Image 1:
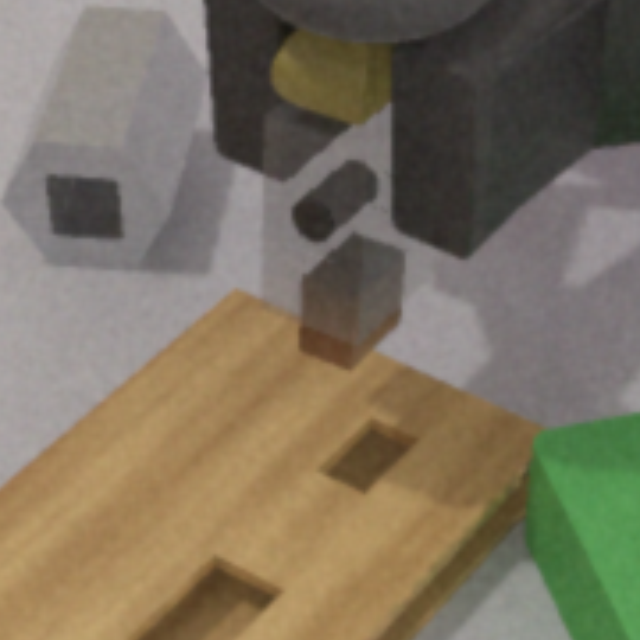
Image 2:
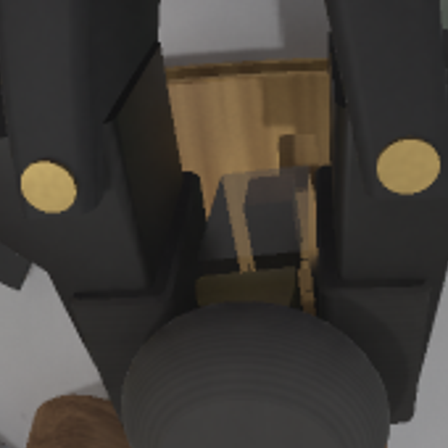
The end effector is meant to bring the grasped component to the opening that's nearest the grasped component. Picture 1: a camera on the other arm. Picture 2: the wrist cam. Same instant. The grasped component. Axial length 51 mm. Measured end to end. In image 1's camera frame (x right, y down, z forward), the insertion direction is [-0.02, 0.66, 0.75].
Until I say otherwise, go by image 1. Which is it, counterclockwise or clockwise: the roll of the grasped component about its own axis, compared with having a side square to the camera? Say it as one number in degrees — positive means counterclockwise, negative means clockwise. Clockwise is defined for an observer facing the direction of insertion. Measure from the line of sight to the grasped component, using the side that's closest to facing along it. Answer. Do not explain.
-28

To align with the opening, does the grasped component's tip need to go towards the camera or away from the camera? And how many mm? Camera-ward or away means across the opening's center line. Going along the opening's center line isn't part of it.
towards, 2.4 mm

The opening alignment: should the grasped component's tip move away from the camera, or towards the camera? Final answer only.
towards

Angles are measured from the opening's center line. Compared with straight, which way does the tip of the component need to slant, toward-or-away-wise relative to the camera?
Away from the camera

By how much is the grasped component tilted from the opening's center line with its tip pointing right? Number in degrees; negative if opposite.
-3

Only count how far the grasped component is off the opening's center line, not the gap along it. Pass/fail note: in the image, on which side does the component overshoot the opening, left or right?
Left

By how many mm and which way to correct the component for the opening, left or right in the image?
2.2 mm right
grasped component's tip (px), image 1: (349, 339)
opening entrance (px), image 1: (368, 454)
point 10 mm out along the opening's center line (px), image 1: (368, 390)
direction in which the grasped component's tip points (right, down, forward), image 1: [-0.06, 0.72, 0.70]
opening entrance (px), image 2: (298, 163)
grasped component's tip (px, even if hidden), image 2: (276, 207)
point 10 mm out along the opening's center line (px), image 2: (297, 192)
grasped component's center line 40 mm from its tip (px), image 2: (258, 384)
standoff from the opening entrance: 15.6 mm
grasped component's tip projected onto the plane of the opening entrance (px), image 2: (280, 160)
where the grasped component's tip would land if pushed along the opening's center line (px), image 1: (349, 441)

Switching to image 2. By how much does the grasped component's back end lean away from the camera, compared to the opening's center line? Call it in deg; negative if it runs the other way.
-5

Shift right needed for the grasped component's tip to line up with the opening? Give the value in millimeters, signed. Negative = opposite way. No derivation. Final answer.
3.3
